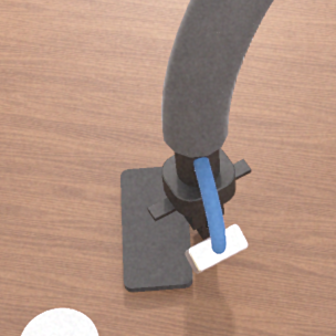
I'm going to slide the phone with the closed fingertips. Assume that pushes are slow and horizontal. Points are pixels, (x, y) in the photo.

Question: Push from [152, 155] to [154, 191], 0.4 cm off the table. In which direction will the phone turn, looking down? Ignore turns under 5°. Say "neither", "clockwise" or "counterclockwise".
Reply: neither

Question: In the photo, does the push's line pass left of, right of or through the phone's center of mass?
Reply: Through it

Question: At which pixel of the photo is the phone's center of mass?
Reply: [155, 226]
